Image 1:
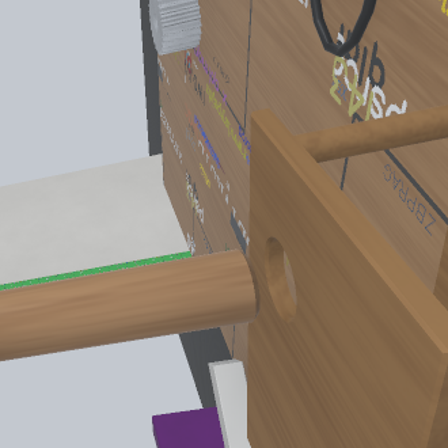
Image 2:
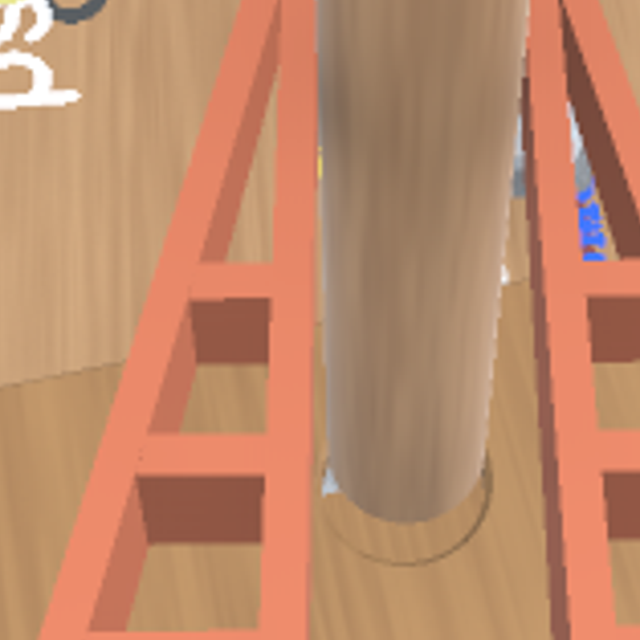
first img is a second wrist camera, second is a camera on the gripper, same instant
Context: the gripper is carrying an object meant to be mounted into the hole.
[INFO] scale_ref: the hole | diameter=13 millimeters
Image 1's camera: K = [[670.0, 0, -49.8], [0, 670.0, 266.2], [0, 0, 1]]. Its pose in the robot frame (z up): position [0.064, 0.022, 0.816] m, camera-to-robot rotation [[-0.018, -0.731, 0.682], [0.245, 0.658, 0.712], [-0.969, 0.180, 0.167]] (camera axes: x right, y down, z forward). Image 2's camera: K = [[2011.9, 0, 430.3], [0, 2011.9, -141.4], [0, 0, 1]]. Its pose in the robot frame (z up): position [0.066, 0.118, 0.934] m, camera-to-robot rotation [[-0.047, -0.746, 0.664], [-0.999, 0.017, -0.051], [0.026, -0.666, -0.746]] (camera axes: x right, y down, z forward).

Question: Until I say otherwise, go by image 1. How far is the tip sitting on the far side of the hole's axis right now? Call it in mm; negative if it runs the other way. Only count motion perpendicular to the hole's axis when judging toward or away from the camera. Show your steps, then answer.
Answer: Image 1: tip at (249, 284), hole at (279, 279)
Image 2: tip at (405, 453), hole at (404, 479)
Let g be the gap along the axis, d the offset away from image 1's camera, and s the offset downward in image 1
s ≈ 0.0 mm
In image 1 it looks 4.5 mm out along the axis: 0.96 g + 0.27 d = 4.5
In image 2 it looks 0.1 mm across the axis (right is positive): -0.83 d - 0.55 s = 0.1
Solving: g = 4.7 mm, d = -0.1 mm
=> -0.1
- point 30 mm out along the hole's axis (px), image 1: (92, 310)
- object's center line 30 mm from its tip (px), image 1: (65, 315)
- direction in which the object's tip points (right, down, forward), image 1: [0.97, -0.18, -0.17]
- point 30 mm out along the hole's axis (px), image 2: (411, 286)
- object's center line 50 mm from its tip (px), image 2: (419, 71)
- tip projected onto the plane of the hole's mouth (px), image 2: (404, 479)
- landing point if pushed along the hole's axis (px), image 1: (279, 279)
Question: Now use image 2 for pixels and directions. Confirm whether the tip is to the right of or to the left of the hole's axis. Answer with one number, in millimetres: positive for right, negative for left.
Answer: 0.1
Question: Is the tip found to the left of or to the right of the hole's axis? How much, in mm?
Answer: right, 0.1 mm
